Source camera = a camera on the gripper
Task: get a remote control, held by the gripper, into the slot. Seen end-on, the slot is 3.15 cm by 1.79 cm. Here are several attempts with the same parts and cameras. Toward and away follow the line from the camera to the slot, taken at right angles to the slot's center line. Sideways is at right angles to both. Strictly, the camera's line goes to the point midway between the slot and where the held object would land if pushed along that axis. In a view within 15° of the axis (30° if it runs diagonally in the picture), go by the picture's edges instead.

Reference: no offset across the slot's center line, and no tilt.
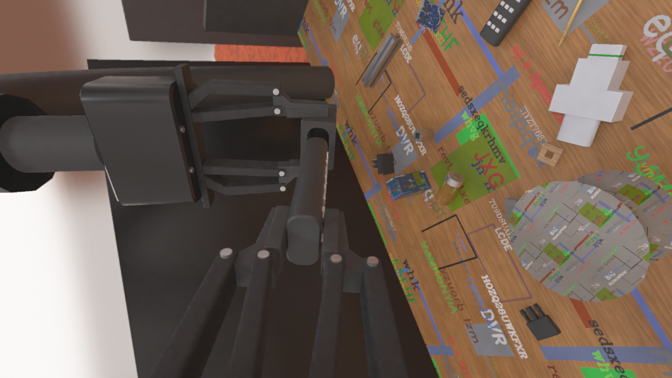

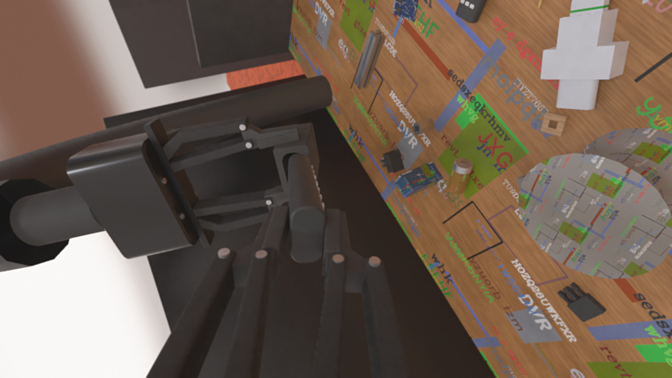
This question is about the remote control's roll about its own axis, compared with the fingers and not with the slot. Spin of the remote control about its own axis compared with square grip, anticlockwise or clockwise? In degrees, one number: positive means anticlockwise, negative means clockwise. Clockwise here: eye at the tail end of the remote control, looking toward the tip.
1
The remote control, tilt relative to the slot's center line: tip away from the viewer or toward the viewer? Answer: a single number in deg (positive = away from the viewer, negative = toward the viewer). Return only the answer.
11
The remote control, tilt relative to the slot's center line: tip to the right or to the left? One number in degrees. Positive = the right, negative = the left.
-6
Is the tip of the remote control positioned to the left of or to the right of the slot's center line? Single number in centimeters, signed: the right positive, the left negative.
0.33
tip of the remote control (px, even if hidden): (298, 172)
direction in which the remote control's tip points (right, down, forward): [-0.15, -0.34, 0.93]

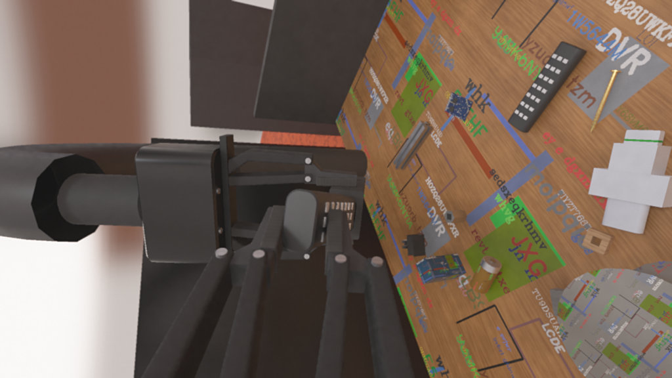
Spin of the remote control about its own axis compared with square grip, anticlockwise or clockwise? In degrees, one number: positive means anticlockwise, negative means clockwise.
-4
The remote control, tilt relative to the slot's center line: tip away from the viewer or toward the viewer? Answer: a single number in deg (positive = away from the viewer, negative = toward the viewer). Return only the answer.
14
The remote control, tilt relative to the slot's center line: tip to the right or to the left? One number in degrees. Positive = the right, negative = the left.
11
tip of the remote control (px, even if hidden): (344, 213)
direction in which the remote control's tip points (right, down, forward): [0.23, 0.04, 0.97]

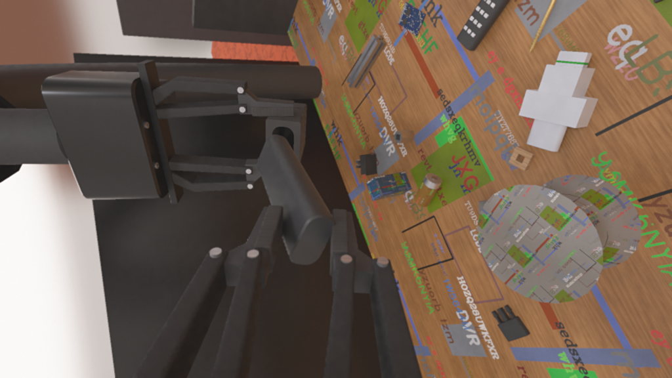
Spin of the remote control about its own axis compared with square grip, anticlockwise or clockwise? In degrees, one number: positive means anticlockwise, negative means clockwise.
-24
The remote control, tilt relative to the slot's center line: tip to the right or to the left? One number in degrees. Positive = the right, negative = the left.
-20
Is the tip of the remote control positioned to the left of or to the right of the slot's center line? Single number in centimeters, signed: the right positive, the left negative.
-0.49
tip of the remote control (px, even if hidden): (272, 153)
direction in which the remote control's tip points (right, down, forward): [-0.35, -0.50, 0.79]

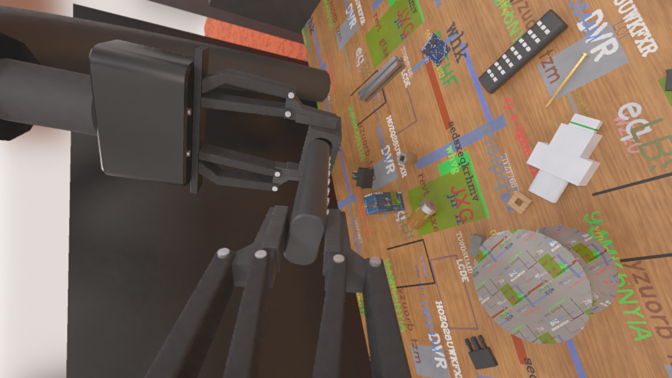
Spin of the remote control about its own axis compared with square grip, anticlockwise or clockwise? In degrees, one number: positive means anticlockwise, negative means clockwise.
-12
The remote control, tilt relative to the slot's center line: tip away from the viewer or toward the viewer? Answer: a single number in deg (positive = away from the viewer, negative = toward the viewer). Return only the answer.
1
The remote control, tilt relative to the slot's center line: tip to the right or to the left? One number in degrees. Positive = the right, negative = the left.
0
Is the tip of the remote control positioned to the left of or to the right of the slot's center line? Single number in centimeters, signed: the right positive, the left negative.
-0.24
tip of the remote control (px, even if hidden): (315, 157)
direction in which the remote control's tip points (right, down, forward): [0.00, -0.47, 0.88]

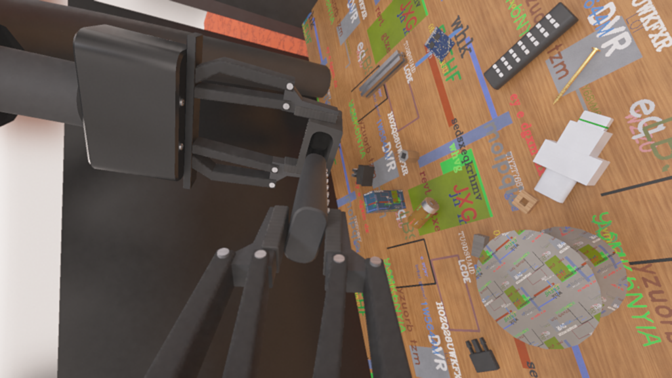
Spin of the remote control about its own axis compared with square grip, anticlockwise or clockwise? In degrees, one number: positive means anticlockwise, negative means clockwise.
-14
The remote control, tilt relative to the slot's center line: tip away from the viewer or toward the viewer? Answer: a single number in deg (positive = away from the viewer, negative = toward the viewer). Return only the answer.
9
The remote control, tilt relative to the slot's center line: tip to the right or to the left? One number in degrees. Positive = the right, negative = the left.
-1
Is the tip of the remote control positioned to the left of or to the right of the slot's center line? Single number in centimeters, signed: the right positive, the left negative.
-0.26
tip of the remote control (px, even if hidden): (312, 172)
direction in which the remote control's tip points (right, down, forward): [-0.04, -0.34, 0.94]
